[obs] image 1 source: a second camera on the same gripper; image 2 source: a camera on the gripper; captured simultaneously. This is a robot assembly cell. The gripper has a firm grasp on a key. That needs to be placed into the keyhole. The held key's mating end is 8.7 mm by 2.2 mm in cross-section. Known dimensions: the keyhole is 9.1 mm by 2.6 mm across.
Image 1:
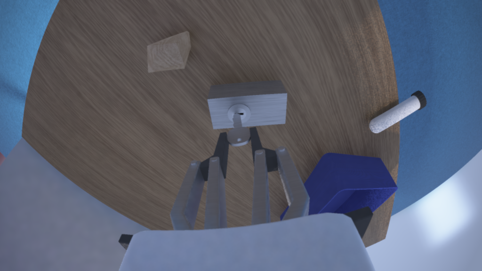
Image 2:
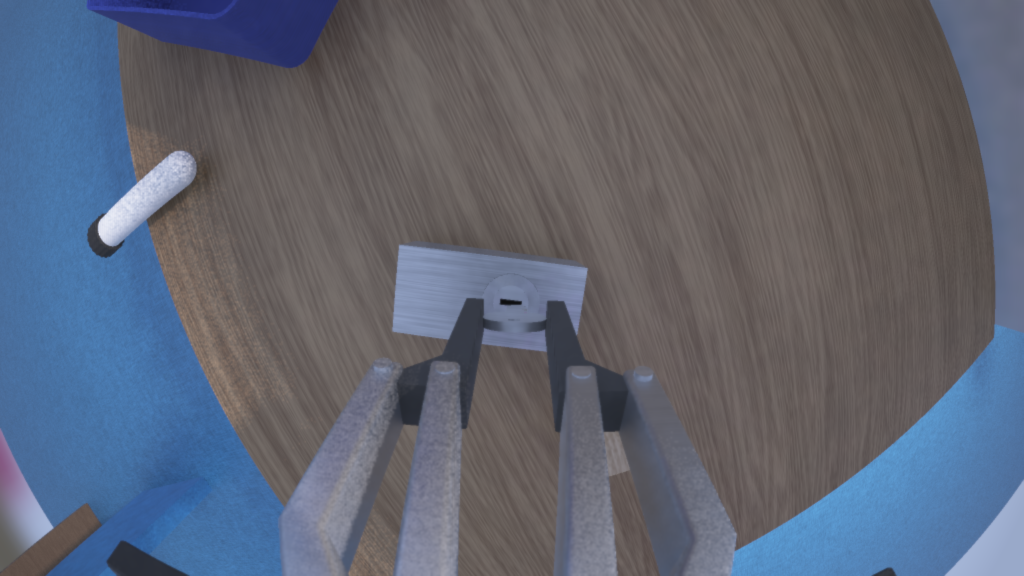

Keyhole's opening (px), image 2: (510,302)
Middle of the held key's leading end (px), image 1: (235,114)

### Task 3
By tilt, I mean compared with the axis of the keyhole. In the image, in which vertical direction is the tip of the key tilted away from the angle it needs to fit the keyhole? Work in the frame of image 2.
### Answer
Down

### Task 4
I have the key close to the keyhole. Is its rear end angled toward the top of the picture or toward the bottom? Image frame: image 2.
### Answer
Top

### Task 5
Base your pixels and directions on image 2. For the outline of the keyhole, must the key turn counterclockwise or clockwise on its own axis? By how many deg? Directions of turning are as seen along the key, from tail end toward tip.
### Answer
Clockwise, 6°

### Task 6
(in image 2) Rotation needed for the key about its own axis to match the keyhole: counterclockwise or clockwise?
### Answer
Clockwise

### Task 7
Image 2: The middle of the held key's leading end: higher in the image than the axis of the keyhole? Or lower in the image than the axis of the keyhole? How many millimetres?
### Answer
Lower, 2 mm

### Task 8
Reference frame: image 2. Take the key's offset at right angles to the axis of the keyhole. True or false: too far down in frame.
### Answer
True
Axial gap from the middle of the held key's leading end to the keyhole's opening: 2 mm
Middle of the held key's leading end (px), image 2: (518,307)
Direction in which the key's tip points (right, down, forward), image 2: [0.06, -0.09, 0.99]
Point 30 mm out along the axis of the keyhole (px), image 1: (239,132)
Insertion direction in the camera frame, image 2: [0.00, -0.15, 0.99]
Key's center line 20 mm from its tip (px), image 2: (516,315)
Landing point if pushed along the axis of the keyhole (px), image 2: (518,306)
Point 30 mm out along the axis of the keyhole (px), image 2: (511,320)
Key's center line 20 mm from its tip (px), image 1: (237,127)
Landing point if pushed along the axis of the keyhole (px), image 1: (235,113)
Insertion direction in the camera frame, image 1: [-0.02, -0.64, 0.77]
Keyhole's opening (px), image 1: (239,114)

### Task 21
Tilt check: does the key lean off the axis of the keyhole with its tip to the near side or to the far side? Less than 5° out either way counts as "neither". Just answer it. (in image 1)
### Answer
neither

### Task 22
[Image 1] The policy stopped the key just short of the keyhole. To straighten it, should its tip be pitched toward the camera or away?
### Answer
Its tip should be pitched away from the camera.
